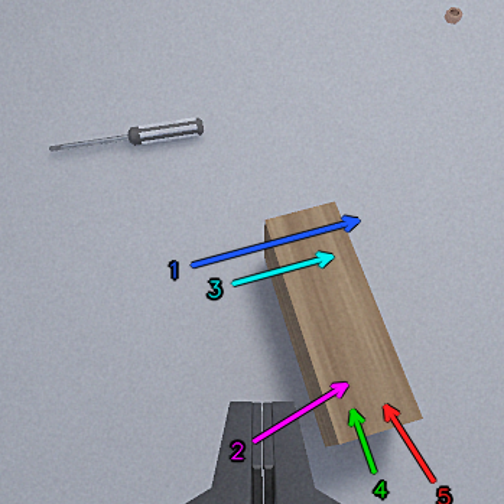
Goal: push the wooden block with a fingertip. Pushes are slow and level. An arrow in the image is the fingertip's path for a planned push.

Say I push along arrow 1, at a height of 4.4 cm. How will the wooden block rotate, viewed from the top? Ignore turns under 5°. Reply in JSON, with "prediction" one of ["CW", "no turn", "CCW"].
{"prediction": "CW"}
